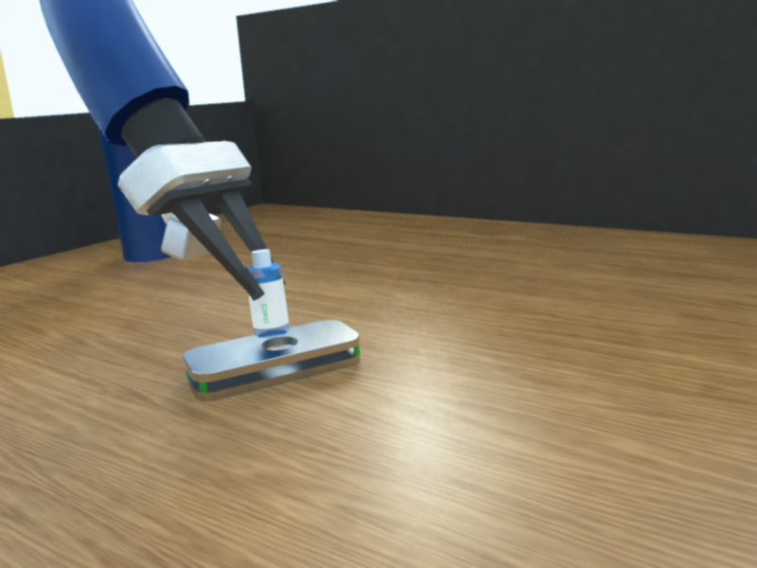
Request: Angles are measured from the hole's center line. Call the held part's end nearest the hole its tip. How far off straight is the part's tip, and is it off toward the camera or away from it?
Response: 5°, toward the camera

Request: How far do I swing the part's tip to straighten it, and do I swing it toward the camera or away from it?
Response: 5°, away from the camera

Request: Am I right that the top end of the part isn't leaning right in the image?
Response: Yes

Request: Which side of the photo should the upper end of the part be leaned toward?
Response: The right.

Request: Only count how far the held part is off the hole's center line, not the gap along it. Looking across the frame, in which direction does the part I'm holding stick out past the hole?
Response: To the left.

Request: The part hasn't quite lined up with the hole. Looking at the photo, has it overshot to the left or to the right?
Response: It has overshot to the left.

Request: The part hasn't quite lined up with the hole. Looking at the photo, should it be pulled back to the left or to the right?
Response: It should be pulled back to the right.
